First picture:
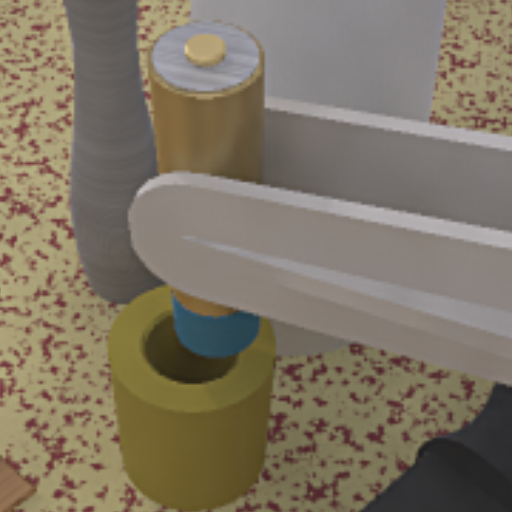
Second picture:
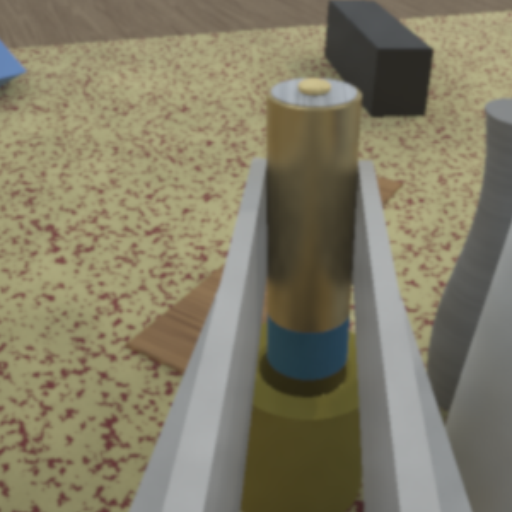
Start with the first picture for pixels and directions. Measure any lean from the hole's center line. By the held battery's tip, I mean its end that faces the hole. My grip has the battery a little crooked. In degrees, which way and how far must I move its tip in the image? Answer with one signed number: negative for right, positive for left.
2°

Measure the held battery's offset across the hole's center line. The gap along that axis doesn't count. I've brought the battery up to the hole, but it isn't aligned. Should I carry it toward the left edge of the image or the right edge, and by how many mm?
The left edge, 4.3 mm

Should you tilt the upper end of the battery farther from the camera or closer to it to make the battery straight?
farther

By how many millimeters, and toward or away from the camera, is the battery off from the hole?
1.1 mm toward the camera.

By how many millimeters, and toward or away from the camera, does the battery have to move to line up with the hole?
1.1 mm away from the camera.
